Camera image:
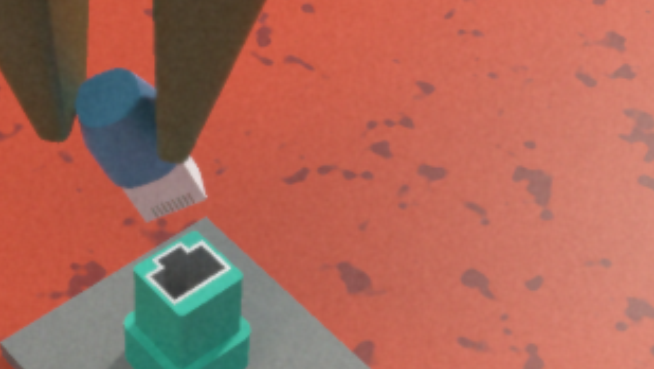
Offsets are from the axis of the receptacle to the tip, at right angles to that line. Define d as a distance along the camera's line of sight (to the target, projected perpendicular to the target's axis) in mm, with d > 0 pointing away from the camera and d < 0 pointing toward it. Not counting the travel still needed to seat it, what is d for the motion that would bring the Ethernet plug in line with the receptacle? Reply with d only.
-3
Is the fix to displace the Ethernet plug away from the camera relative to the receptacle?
No
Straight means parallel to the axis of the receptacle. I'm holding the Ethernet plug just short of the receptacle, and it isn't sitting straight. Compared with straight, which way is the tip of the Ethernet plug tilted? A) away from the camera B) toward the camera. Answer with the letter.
A
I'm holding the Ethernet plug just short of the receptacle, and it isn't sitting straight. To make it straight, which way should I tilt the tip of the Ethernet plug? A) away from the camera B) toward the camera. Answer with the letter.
B
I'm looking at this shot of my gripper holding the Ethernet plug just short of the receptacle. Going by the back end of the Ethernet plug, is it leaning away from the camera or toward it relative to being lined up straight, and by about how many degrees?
Toward the camera, 10°
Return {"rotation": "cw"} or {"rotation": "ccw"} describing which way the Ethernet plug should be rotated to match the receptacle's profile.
{"rotation": "ccw"}
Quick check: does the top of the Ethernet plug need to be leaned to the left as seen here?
No.
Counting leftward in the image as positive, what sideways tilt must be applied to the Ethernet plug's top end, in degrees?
-20°
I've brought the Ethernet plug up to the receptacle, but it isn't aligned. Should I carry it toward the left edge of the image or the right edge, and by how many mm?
The right edge, 3 mm
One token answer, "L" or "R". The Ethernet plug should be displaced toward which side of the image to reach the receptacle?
R
